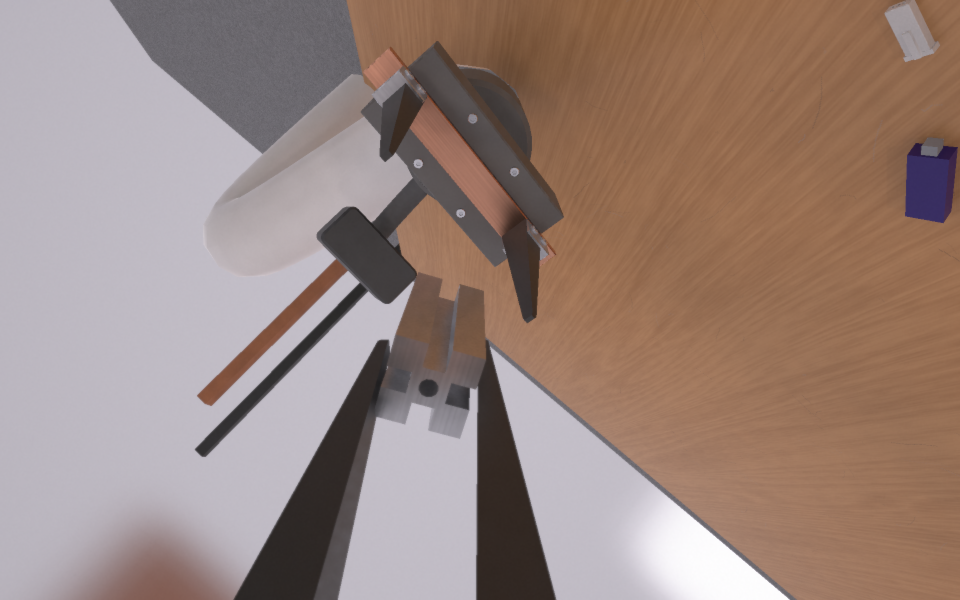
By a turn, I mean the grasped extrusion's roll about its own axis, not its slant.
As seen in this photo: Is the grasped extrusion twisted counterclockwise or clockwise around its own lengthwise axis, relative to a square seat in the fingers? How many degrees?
17 degrees clockwise
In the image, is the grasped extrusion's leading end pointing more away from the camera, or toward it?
away
